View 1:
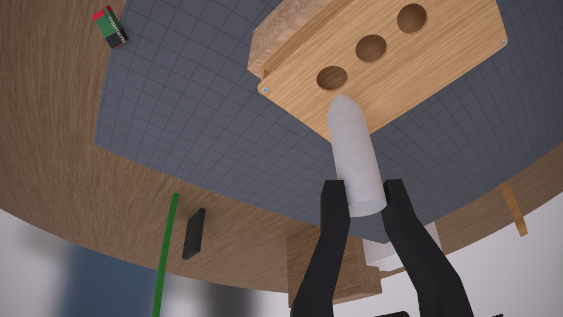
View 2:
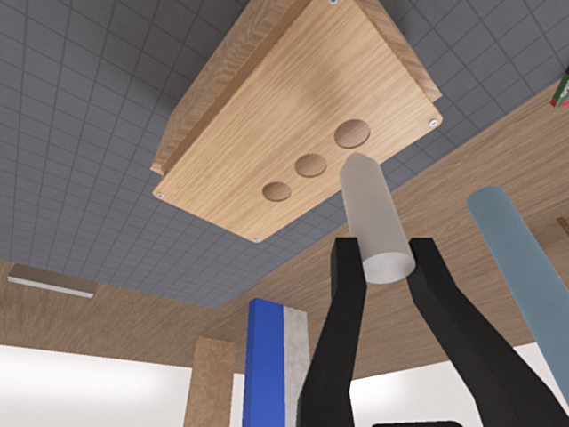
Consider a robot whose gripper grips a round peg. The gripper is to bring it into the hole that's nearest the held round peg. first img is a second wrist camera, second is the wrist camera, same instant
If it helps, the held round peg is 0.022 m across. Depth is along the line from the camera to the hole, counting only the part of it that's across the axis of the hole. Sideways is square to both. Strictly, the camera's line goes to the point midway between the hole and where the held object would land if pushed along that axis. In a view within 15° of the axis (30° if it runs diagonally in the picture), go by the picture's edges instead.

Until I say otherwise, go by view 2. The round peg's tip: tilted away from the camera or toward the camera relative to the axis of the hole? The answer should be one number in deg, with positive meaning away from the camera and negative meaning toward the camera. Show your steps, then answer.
Tip at (355, 159)
50 mm back along its center line: (373, 225)
If it were straight, that would be at (373, 232)
The difference has a component of 6.0 px toward the camera
At about 1.22 px/mm, that's 6.0 / 1.22 = 4.9 mm
Its tail end leans asin(4.9 / 50) = 6° that way, so its tip points away from the camera
Answer: 6

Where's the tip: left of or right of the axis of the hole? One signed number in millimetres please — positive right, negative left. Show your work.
Tip at (355, 159), hole at (352, 134)
Gap along the axis ≈ 22.8 mm
Pushed straight in, it lands at (349, 134)
Its miss has a component of 2.5 px left
Scale that way ≈ 1.69 px/mm
Offset = 2.5 / 1.69 = 1.5 mm
Answer: -1.5

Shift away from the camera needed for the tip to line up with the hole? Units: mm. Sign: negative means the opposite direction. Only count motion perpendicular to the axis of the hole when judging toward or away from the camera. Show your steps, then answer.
View 2: tip at (355, 159), hole at (352, 134)
View 1: tip at (340, 99), hole at (332, 79)
Let g be the gap along the axis, d the offset away from view 2's camera, and s the offset to the right in view 2
s ≈ -1.5 mm
In view 2 it looks 13.7 mm out along the axis: 0.63 g + 0.78 d = 13.7
In view 1 it looks 13.8 mm out along the axis: 0.58 g - 0.81 d = 13.8
Solving: g = 22.7 mm, d = -0.8 mm
Answer: 0.8
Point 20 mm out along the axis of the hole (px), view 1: (337, 96)
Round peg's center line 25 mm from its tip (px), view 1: (348, 130)
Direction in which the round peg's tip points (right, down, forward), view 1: [-0.04, -0.84, 0.54]
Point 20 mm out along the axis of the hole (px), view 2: (357, 156)
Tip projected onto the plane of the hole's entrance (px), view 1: (334, 79)
